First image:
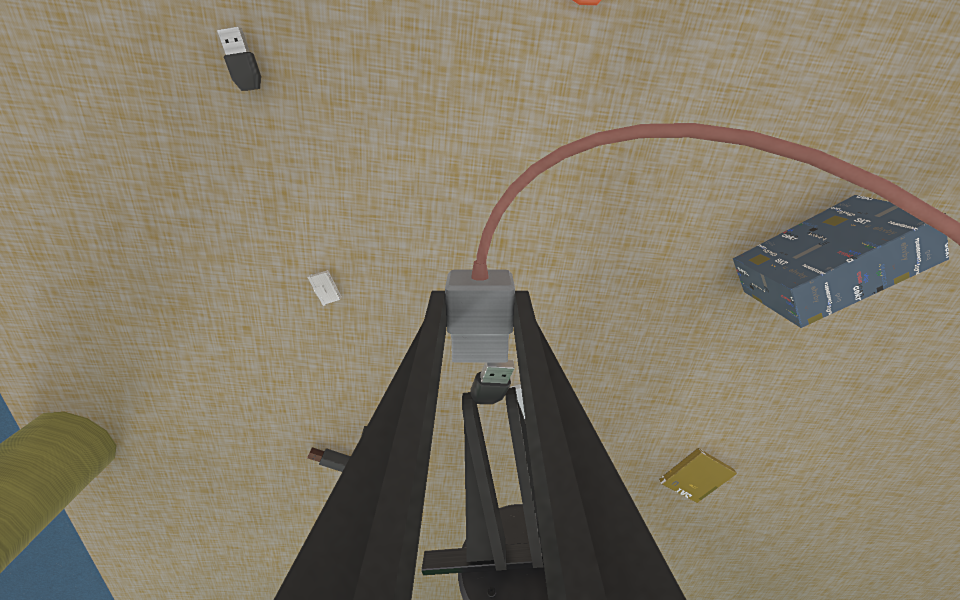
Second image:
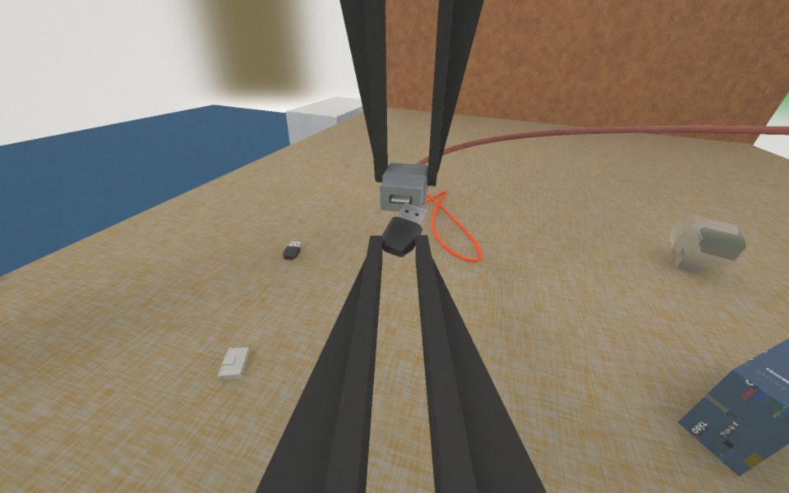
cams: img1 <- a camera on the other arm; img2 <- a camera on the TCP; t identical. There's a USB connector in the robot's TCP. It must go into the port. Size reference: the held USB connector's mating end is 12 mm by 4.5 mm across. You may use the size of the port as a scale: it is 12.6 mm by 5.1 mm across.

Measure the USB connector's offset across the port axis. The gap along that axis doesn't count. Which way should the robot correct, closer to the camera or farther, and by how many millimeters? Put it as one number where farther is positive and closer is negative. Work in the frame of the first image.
-1.6 mm
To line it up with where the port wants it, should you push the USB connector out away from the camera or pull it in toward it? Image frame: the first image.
Pull in
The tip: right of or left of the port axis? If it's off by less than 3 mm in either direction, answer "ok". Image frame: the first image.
right
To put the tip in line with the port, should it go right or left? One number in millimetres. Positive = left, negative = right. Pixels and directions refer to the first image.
8.8
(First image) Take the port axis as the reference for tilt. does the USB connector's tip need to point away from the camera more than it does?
yes
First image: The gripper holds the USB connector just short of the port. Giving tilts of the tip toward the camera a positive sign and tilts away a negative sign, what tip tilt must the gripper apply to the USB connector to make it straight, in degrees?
-17°
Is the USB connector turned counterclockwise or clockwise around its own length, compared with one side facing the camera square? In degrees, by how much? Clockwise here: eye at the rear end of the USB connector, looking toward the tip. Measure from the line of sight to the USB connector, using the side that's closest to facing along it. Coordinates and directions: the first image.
clockwise, 27°
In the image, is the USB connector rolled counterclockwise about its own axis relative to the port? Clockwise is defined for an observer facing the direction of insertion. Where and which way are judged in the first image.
no
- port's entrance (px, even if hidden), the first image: [480, 352]
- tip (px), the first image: [500, 363]
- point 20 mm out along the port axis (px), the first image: [480, 390]
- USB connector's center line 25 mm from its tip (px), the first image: [486, 394]
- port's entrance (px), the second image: [400, 199]
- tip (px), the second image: [415, 208]
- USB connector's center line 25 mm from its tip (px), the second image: [396, 243]
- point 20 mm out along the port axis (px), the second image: [393, 217]
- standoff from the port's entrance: 6.2 mm
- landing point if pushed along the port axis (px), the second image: [416, 203]
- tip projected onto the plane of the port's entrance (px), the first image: [501, 350]
